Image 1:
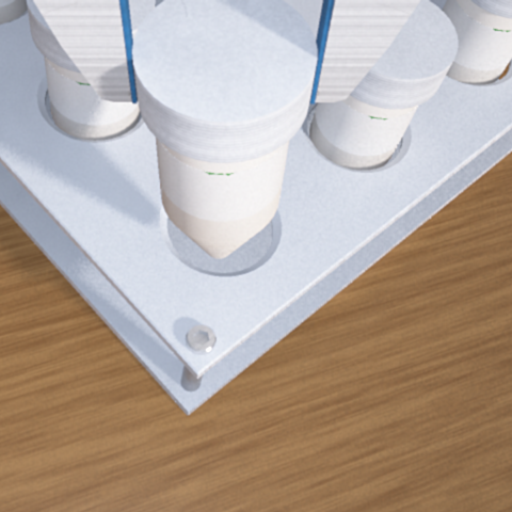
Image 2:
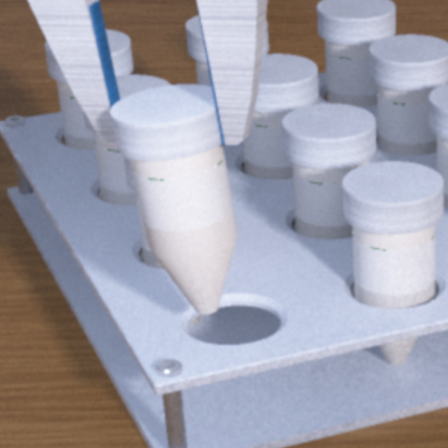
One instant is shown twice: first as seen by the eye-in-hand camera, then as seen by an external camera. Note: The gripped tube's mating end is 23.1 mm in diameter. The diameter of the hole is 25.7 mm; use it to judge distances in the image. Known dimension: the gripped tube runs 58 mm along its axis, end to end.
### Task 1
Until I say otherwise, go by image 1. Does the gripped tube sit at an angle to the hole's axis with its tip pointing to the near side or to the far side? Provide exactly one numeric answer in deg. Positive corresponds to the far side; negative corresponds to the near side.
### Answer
1.2
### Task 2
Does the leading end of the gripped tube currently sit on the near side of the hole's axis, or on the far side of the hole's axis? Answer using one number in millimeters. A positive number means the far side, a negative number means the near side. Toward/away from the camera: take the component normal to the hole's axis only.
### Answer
-12.4
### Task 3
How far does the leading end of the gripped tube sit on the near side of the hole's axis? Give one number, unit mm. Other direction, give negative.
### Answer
12.4
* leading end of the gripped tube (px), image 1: [218, 247]
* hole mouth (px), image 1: [221, 222]
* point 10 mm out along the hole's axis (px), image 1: [226, 198]
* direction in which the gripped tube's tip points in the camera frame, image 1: [0.00, 0.44, 0.90]
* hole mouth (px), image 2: [234, 318]
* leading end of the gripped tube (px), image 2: [207, 309]
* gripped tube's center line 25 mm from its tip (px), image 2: [190, 223]
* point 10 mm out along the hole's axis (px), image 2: [231, 286]
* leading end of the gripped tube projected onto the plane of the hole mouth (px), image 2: [209, 338]
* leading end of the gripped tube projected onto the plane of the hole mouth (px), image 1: [213, 267]
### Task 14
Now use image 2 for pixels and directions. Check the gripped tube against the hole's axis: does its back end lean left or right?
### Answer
left
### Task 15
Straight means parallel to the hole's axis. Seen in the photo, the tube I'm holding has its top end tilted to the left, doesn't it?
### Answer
Yes
